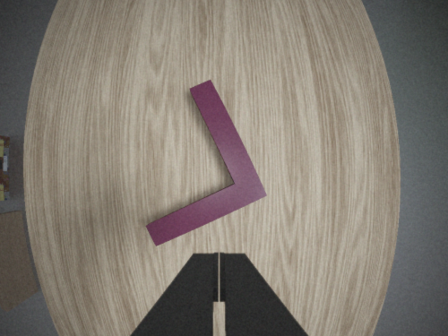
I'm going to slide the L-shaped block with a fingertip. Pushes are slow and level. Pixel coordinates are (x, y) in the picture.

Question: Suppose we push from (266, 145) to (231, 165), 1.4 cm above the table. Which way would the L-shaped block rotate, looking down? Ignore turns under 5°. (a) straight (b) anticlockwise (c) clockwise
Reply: a
